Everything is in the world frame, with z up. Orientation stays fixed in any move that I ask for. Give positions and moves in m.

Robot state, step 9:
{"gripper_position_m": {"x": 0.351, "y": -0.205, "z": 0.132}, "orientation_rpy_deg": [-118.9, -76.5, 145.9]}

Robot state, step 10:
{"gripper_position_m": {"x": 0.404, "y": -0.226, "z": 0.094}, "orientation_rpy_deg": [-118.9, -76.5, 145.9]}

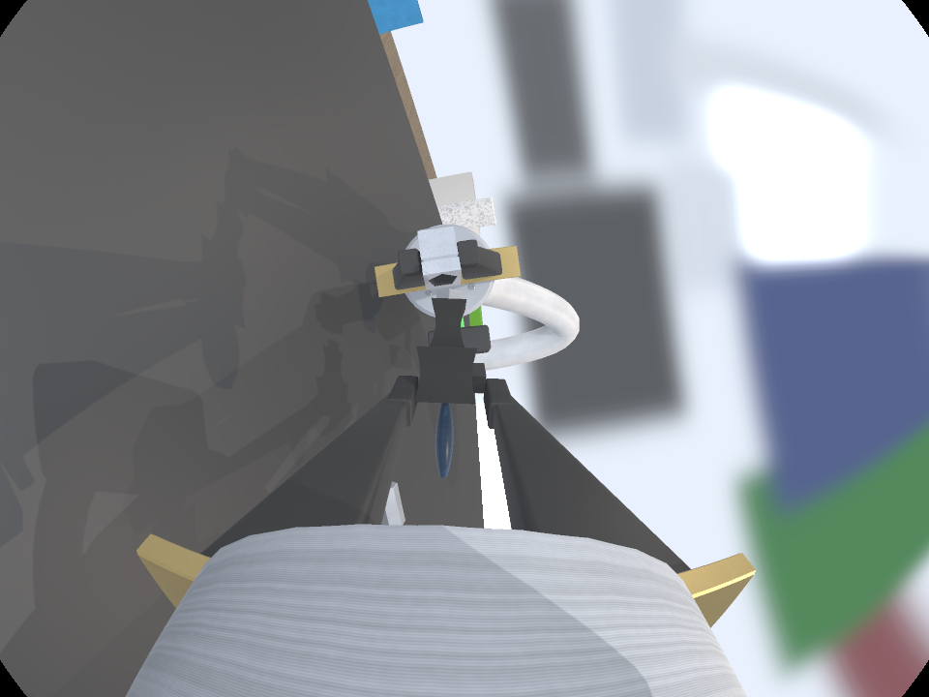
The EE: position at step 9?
{"x": 0.351, "y": -0.205, "z": 0.132}
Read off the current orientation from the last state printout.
[-118.9, -76.5, 145.9]
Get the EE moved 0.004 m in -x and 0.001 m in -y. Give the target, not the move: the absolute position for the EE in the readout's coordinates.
{"x": 0.400, "y": -0.227, "z": 0.094}
